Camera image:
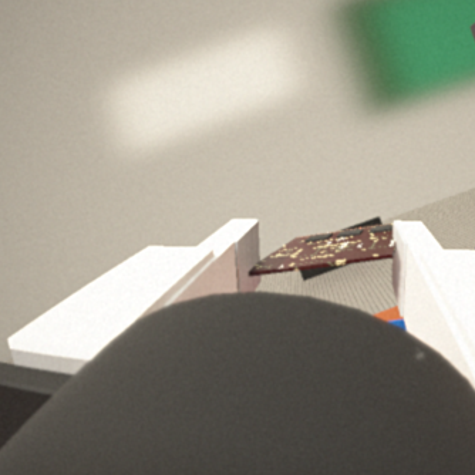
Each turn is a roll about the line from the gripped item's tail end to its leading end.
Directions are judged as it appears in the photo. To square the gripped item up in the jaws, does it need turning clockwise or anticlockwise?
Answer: Clockwise

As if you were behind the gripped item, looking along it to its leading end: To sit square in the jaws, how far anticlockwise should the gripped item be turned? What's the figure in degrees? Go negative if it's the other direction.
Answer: -10

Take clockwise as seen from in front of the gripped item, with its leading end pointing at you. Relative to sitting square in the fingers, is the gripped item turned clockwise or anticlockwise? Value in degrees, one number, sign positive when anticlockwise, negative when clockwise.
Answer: -10

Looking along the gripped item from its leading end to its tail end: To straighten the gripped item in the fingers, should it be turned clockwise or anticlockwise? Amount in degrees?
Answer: 10° anticlockwise
